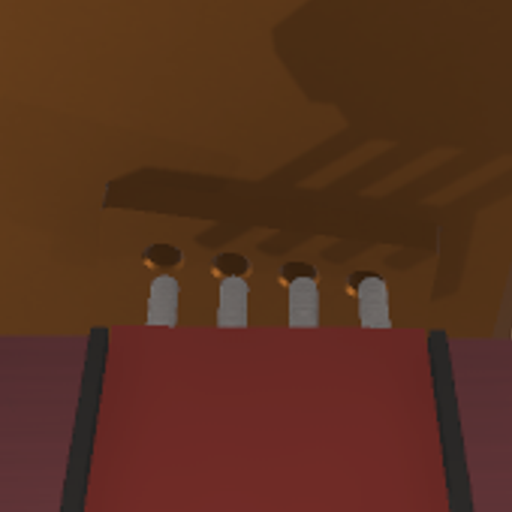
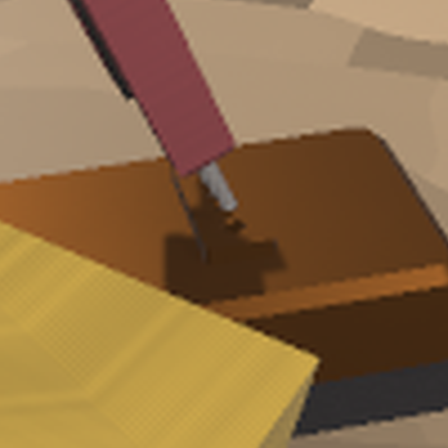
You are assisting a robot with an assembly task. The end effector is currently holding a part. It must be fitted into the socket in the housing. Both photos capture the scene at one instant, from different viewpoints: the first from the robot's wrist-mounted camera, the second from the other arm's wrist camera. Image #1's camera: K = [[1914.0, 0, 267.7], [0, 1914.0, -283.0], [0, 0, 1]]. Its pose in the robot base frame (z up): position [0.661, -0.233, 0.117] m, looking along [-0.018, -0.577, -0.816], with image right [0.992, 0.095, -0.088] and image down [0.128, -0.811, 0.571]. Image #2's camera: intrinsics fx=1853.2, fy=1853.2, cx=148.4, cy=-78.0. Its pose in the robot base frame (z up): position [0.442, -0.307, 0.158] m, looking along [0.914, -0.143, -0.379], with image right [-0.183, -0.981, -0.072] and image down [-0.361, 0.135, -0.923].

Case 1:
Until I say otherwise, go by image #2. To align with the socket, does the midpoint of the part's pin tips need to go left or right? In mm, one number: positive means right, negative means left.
1.0
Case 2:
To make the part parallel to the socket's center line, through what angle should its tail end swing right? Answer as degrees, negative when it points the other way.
21
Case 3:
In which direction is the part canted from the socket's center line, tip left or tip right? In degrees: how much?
Right, 21 degrees
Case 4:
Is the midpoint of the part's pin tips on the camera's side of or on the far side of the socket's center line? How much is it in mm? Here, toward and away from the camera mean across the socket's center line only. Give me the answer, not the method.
Far side, 0.2 mm
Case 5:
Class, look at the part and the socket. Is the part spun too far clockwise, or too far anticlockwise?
anticlockwise
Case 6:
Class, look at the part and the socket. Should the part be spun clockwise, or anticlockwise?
clockwise
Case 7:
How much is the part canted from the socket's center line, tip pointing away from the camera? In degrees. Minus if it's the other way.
1
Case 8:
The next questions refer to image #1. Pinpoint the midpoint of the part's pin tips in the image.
(268, 288)
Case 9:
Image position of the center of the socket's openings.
(264, 271)
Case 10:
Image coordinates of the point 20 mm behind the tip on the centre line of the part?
(267, 458)
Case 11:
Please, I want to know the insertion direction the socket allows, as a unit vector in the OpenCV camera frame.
[0.09, -0.57, 0.82]
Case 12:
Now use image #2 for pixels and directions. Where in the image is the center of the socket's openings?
(221, 197)
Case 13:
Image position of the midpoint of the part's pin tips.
(213, 183)
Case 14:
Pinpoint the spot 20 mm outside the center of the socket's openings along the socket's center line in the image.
(213, 70)
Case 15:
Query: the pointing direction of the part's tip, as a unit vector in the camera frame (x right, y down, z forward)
[0.42, 0.83, 0.36]
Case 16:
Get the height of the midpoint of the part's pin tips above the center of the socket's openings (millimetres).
2.2 mm
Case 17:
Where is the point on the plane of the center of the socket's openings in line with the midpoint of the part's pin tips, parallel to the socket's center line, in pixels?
(214, 197)
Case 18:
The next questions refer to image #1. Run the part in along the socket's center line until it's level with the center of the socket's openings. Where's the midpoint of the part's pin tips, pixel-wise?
(271, 264)
